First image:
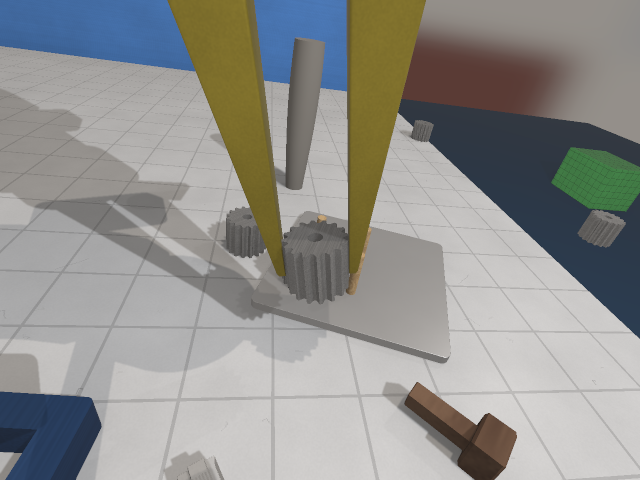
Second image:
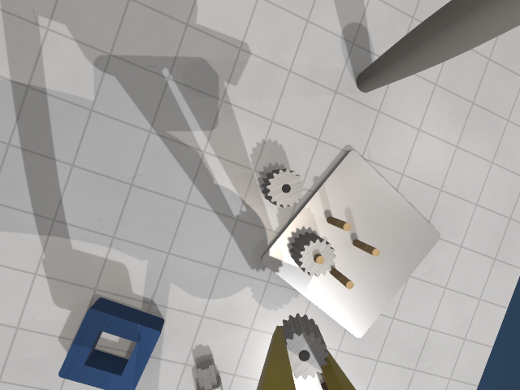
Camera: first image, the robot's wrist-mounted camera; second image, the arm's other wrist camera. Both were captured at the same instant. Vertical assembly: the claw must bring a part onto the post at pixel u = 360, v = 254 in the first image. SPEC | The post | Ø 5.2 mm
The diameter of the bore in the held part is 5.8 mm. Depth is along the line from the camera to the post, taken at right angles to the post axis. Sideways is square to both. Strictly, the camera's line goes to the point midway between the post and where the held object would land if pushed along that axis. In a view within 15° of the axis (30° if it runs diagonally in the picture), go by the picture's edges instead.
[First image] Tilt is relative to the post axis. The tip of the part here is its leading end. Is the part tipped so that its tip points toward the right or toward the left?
Its tip points toward the right.
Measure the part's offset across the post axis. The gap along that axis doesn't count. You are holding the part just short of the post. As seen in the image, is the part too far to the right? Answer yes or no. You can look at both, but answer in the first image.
No
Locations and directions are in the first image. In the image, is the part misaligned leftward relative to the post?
Yes
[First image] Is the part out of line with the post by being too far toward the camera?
Yes
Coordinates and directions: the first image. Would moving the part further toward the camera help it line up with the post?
No
